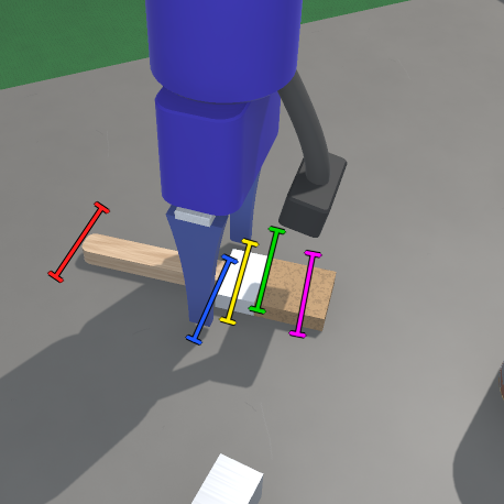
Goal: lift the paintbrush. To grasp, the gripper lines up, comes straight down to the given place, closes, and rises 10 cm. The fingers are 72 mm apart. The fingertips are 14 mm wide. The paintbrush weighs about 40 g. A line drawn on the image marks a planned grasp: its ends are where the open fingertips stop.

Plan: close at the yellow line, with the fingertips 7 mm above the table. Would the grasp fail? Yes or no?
No
